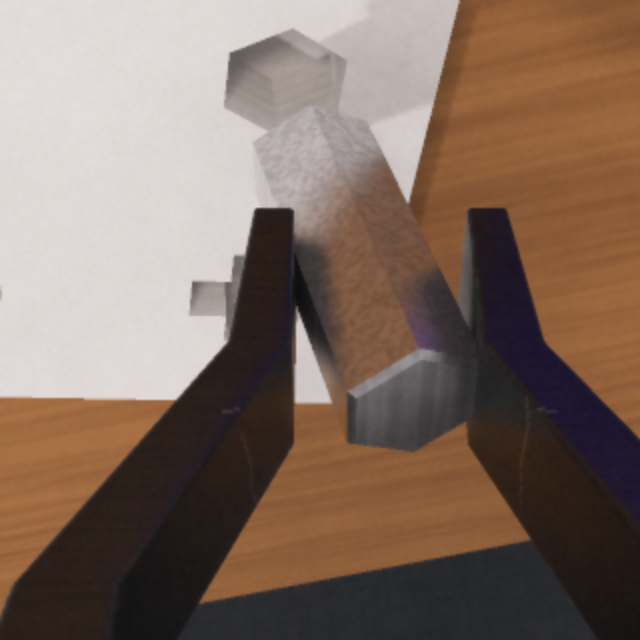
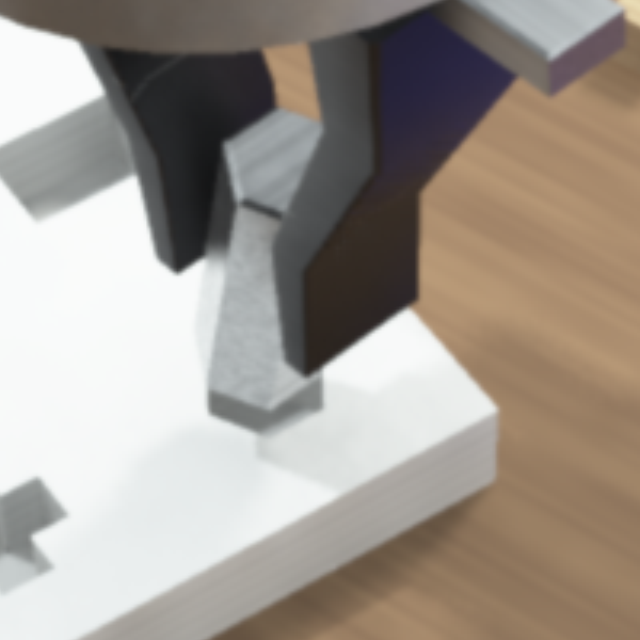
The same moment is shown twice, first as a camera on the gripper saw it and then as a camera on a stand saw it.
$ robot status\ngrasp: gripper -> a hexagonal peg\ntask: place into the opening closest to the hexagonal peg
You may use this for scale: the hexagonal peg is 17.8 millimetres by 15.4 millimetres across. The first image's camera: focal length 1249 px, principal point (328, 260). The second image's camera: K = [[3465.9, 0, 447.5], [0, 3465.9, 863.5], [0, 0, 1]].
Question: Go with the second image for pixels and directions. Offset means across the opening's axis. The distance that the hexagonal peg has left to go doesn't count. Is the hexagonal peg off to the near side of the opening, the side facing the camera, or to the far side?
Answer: near
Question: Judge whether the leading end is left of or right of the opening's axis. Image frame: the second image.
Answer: Left
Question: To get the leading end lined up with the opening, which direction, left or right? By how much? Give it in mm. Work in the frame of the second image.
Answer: Right, 1.0 mm
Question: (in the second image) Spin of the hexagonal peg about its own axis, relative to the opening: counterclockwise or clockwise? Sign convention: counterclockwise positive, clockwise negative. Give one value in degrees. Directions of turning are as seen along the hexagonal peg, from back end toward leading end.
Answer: 8
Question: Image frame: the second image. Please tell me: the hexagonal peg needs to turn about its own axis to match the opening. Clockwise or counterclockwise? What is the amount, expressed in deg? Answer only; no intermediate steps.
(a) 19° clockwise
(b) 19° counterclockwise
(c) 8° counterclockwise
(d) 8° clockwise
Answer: d
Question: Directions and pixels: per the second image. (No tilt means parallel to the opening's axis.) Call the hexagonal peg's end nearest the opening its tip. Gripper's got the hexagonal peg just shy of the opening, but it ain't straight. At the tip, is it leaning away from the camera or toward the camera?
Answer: Away
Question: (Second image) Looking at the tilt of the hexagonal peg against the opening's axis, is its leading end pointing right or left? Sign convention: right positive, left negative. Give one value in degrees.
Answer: -7
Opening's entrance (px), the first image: (284, 84)
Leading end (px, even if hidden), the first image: (309, 154)
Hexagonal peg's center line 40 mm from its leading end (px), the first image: (405, 380)
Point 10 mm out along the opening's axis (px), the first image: (289, 131)
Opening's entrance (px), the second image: (264, 384)
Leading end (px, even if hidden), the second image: (256, 355)
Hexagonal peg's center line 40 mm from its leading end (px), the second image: (290, 182)
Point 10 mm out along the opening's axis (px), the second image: (262, 336)
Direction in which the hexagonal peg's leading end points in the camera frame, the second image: [-0.15, 0.39, 0.91]
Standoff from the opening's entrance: 11.1 mm
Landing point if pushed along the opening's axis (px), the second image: (258, 407)
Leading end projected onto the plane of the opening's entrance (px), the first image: (303, 102)
